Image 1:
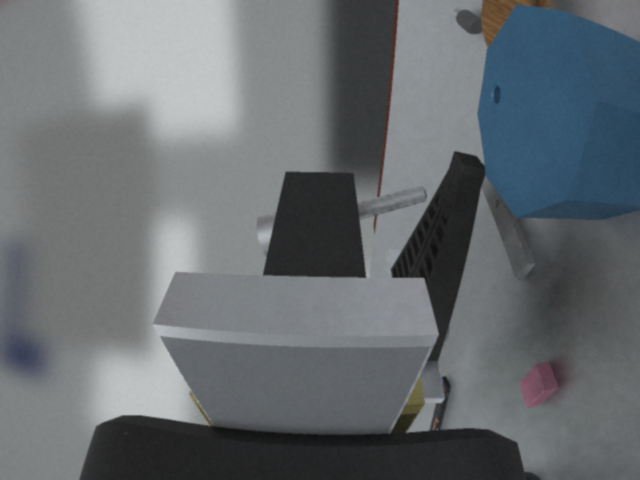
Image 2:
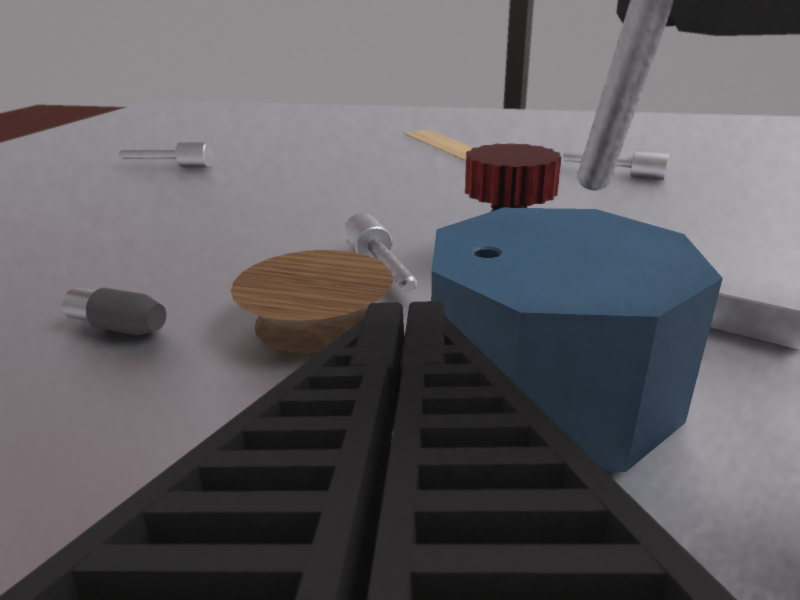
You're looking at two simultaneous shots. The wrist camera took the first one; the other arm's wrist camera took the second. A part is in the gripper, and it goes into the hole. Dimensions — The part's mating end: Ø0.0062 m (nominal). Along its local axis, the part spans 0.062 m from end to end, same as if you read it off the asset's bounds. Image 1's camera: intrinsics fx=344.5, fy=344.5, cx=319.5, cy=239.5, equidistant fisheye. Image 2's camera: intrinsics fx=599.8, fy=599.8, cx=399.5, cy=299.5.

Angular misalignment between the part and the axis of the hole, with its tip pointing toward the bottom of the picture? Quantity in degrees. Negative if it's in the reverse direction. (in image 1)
-16
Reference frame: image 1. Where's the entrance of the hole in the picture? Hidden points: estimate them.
(495, 94)
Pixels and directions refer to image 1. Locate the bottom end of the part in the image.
(425, 192)
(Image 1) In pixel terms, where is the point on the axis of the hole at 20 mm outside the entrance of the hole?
(448, 89)
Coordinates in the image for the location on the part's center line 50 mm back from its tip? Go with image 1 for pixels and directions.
(294, 229)
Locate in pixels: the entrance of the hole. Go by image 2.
(486, 251)
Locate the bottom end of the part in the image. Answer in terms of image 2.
(591, 184)
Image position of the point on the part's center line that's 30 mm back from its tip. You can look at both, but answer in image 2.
(645, 19)
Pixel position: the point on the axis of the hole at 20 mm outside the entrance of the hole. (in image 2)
(490, 178)
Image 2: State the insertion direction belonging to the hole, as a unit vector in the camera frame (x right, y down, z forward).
[0.02, 0.89, 0.46]
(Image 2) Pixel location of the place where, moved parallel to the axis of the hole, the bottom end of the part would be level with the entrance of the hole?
(573, 318)
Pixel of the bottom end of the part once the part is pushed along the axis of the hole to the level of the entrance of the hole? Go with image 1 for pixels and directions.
(494, 195)
